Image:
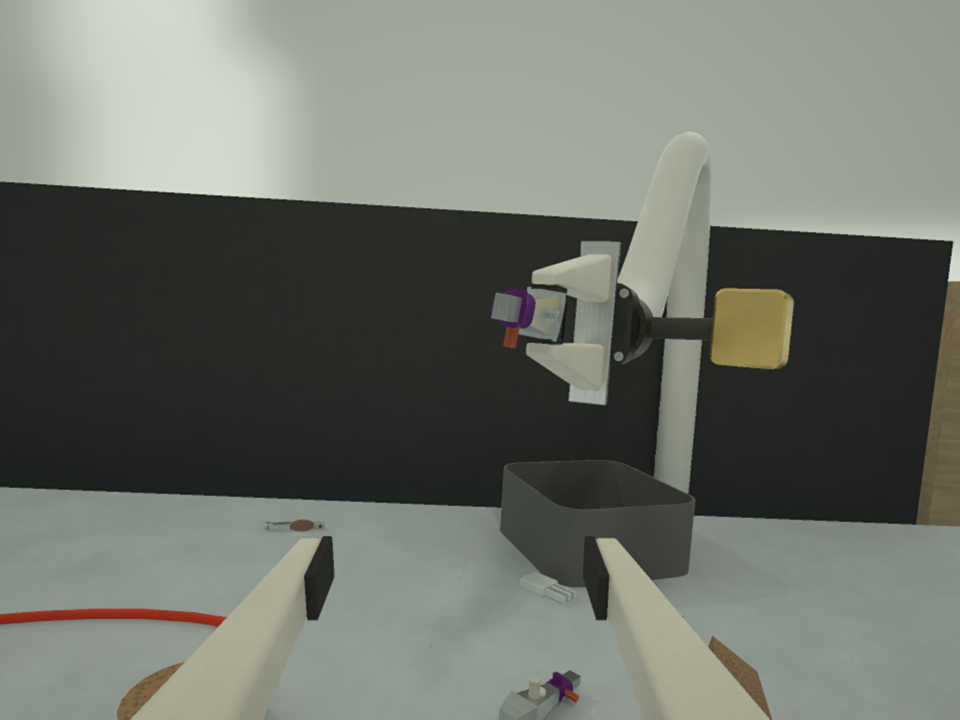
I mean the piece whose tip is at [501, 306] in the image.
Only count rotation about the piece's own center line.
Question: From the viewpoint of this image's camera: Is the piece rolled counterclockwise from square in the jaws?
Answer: No

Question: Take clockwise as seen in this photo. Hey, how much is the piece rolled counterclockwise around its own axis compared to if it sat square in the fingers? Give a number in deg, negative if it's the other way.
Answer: -7

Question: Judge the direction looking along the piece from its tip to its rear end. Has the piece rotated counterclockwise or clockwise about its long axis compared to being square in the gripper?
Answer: Clockwise
